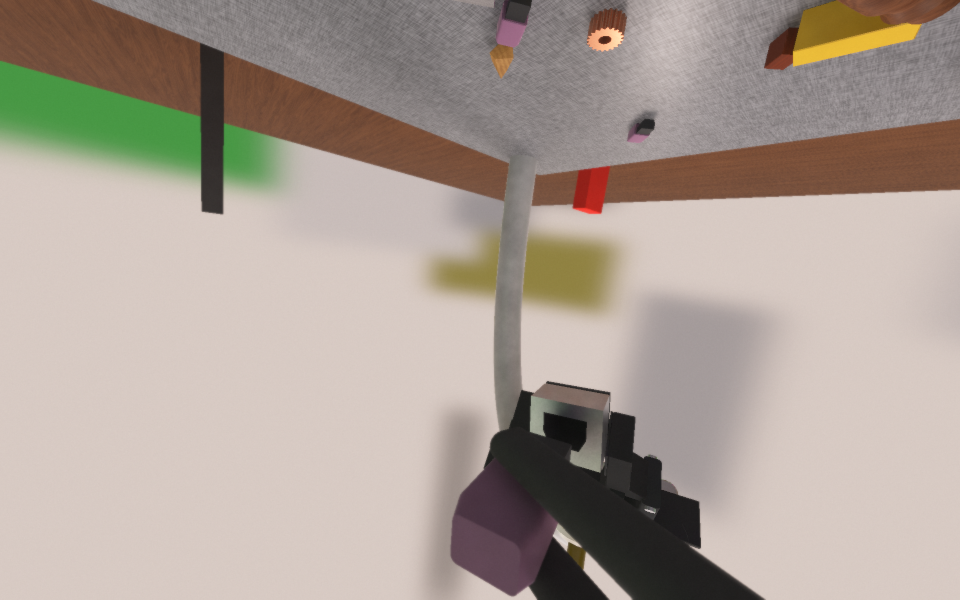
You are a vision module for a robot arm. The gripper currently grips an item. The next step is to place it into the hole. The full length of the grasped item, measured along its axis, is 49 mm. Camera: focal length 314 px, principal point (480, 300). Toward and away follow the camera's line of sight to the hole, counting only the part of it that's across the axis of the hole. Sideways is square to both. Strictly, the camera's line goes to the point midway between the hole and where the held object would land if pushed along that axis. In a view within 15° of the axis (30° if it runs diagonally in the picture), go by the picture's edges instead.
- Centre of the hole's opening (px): (564, 432)
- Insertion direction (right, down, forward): [0.49, -0.05, 0.87]
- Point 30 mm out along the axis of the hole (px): (539, 472)
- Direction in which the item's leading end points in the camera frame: [0.48, -0.03, 0.87]
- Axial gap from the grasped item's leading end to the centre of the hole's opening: 12.9 mm
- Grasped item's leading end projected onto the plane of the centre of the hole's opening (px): (557, 437)
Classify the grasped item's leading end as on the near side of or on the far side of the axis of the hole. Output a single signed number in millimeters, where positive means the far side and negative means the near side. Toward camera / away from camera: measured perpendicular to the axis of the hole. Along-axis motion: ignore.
3.7
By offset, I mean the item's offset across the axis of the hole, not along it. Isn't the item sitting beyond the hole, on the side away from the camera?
Yes
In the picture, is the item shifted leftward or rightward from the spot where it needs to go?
It's shifted leftward.
